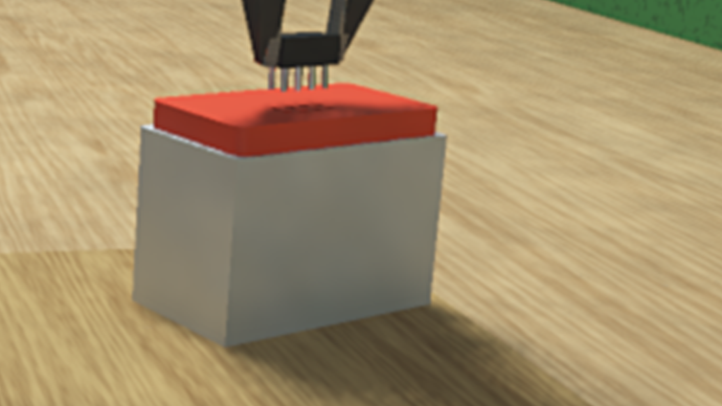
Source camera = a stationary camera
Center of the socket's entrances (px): [303, 108]
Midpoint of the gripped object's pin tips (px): [298, 89]
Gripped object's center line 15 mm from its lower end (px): [299, 55]
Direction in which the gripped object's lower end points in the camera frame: [-0.03, 0.98, 0.20]
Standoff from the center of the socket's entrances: 7 mm
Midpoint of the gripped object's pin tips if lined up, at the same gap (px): [304, 91]
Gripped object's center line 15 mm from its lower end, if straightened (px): [300, 55]
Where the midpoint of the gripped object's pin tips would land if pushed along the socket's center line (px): [296, 105]
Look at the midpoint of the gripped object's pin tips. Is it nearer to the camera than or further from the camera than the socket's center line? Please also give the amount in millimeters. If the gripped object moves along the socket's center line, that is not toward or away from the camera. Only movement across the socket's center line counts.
Hard to tell from this view: somewhere between 5 mm nearer and 16 mm further. A closer look or another angle would help.
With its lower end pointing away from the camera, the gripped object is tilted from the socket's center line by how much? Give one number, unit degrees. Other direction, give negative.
-3
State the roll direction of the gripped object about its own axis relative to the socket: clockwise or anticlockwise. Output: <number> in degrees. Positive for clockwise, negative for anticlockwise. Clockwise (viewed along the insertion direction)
-1
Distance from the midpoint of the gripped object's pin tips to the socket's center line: 6 mm
